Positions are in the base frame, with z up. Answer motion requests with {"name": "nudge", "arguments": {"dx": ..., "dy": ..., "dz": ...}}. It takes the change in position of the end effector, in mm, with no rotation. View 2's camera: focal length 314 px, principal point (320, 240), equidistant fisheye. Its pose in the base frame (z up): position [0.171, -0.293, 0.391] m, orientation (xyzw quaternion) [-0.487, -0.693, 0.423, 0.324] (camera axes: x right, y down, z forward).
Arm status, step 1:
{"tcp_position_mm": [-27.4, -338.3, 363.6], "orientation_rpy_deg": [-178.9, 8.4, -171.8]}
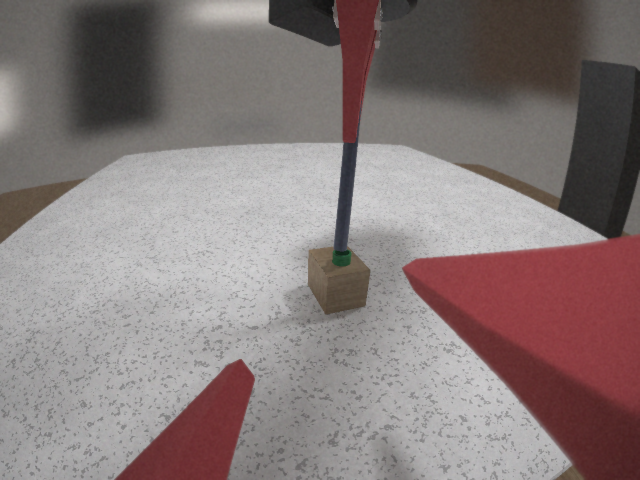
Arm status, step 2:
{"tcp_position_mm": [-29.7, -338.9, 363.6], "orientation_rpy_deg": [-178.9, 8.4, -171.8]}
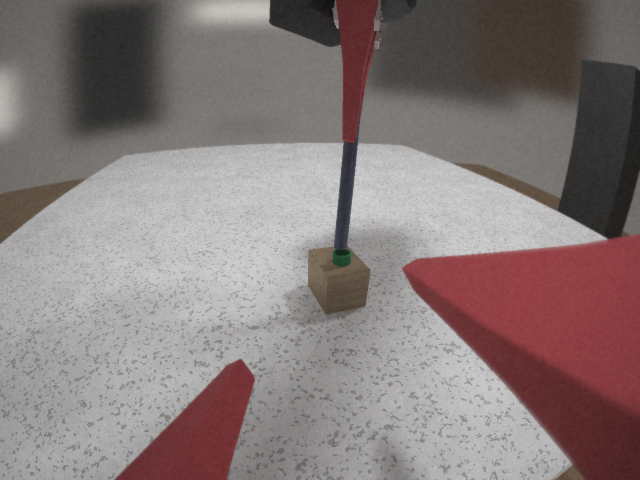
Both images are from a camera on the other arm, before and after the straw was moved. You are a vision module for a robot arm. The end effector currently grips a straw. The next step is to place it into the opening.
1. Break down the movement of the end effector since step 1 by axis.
[-2.3, -0.6, 0.0]
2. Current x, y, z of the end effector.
[-29.7, -338.9, 363.6]
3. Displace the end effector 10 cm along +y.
{"name": "nudge", "arguments": {"dx": 0.0, "dy": 100.0, "dz": 0.0}}
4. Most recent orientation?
[-178.9, 8.4, -171.8]
